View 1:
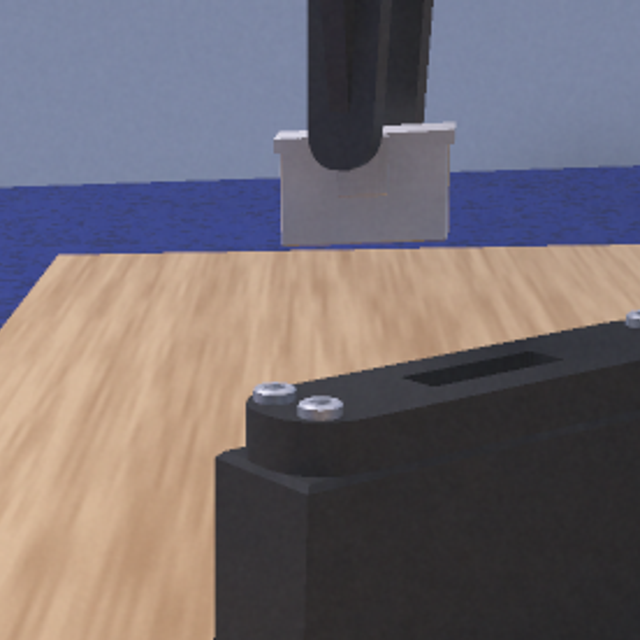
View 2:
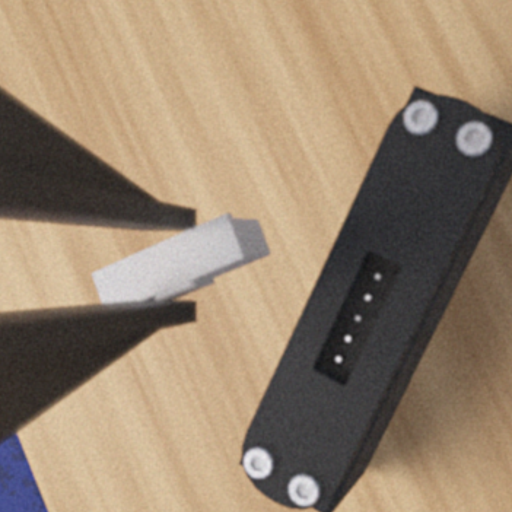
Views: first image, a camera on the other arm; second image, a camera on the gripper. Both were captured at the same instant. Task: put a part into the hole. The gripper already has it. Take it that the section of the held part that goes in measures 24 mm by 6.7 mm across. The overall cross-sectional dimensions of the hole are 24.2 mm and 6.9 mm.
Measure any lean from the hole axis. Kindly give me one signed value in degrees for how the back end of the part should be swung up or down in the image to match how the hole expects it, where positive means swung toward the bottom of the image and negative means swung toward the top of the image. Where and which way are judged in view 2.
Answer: -2°
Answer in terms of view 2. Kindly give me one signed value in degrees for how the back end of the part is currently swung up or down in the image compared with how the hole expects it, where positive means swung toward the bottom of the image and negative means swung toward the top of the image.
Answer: +2°
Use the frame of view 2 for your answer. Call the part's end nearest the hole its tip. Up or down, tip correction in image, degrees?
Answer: Down 2°
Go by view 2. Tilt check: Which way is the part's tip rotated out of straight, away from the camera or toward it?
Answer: The tip is rotated 2° toward the camera.
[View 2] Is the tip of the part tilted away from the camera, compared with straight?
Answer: No
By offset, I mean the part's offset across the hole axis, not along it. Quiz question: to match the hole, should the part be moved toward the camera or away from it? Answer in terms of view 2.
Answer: Toward it
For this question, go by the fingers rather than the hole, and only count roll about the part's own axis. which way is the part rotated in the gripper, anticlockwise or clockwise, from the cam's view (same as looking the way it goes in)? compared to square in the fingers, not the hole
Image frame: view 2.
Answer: anticlockwise
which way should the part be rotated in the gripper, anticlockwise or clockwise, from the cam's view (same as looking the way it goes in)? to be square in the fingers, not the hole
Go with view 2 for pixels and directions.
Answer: clockwise
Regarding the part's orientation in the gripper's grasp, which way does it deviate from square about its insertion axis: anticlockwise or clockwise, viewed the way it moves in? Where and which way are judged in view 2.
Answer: Anticlockwise
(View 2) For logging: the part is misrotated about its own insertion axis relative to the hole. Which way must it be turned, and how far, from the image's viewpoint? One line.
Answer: counterclockwise 44 degrees
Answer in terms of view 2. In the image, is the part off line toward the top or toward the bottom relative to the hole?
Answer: Toward the top
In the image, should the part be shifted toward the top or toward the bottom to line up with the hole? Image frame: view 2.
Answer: Toward the bottom
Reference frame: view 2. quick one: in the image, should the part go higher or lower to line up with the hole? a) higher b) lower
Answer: b
